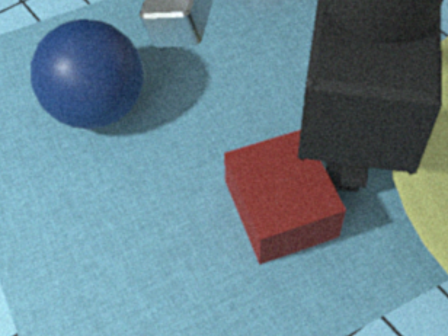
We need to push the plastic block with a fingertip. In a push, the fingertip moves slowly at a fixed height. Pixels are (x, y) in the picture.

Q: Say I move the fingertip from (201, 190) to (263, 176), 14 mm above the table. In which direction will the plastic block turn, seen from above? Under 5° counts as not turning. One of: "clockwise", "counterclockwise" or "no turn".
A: clockwise
